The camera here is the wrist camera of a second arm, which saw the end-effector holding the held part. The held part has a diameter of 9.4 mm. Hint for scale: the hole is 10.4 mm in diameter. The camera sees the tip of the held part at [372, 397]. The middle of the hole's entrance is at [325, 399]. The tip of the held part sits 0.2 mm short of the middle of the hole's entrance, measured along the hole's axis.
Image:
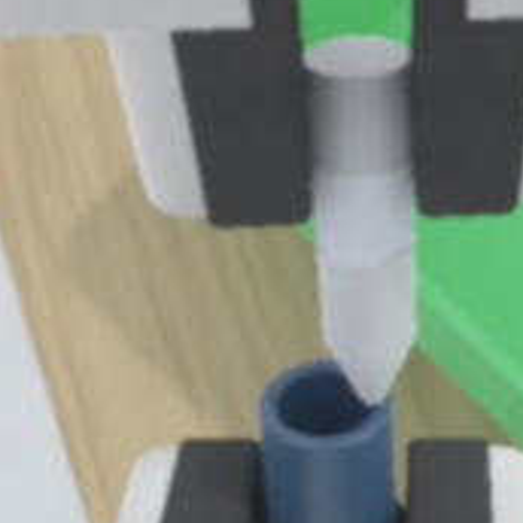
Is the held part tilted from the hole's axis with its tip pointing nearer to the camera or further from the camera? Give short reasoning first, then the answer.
If it were straight, the held part would be seen about 48° from end-on
It's seen about 51° from end-on
Its tail end leans 51 - 48 = 3° further from the camera, so its tip points nearer to the camera
Answer: Nearer
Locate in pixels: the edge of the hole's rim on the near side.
[326, 433]
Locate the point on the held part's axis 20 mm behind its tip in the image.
[365, 236]
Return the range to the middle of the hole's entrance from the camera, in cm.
12.8 cm
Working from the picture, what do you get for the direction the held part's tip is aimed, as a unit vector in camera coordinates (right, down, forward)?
[0.01, 0.86, 0.51]
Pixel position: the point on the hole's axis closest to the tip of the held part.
[325, 398]
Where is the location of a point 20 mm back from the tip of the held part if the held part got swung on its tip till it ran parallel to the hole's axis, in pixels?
[366, 240]
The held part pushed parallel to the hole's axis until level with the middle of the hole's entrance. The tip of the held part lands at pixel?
[372, 398]
